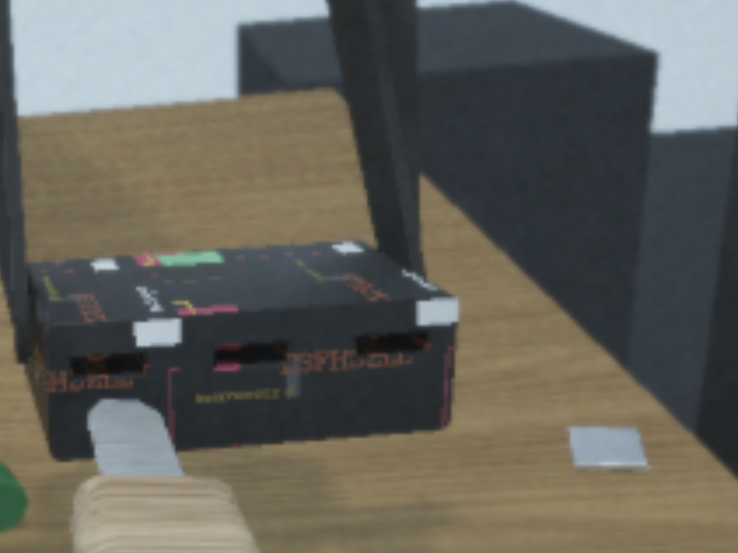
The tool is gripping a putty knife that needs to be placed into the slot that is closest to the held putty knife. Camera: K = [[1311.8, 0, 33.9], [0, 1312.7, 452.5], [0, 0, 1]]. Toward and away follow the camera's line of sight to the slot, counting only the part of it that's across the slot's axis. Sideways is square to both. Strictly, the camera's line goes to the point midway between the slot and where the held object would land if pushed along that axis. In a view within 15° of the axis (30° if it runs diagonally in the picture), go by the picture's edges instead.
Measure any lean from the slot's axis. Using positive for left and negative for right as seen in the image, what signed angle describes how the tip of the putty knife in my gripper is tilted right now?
-3°
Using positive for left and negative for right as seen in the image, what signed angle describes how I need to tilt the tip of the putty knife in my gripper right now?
3°
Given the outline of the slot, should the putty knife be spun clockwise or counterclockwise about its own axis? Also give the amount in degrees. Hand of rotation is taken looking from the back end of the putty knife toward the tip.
Counterclockwise, 5 deg
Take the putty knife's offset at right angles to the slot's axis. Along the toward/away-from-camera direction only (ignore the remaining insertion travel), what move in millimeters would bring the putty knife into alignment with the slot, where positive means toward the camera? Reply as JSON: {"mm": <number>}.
{"mm": 3.5}
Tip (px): (119, 403)
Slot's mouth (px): (109, 367)
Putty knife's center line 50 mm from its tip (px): (155, 523)
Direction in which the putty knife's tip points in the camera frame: [-0.04, -0.36, 0.93]
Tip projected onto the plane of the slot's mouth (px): (111, 386)
